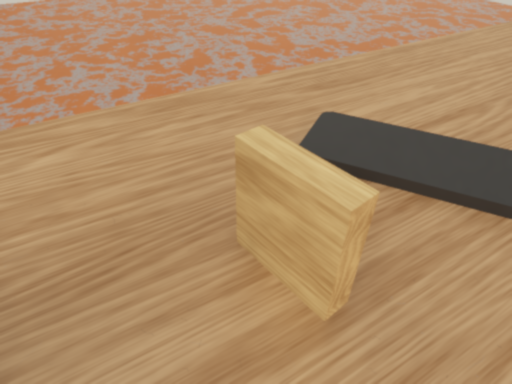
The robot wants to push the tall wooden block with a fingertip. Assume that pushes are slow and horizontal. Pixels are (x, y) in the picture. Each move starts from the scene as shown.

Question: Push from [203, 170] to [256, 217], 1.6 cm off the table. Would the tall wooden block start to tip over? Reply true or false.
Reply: false

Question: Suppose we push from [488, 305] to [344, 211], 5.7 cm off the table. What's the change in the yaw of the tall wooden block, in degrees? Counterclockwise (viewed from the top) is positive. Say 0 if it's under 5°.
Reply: 0

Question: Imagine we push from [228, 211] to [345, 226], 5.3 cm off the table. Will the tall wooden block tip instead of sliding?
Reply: Yes.

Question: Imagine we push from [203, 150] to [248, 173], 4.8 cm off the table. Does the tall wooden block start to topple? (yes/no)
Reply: no
